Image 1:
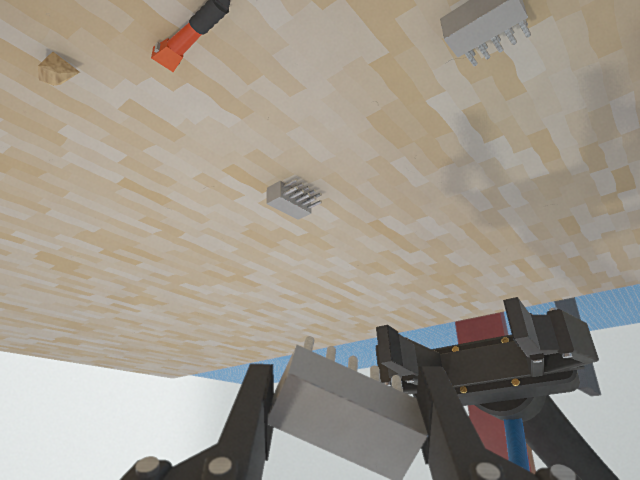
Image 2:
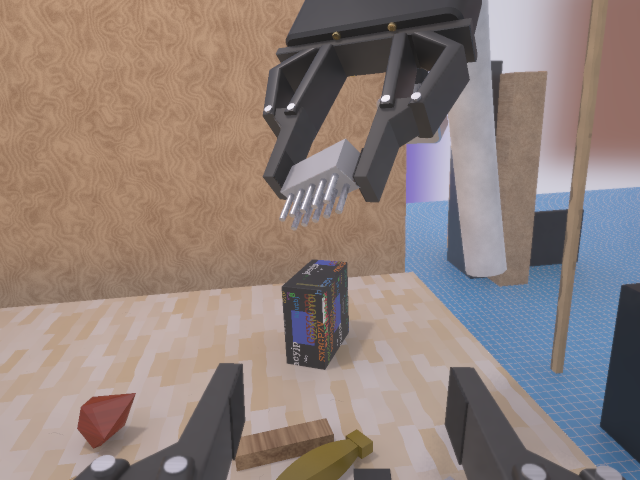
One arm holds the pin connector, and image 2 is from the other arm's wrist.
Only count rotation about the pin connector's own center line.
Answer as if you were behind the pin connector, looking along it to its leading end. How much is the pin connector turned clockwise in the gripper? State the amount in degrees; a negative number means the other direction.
24
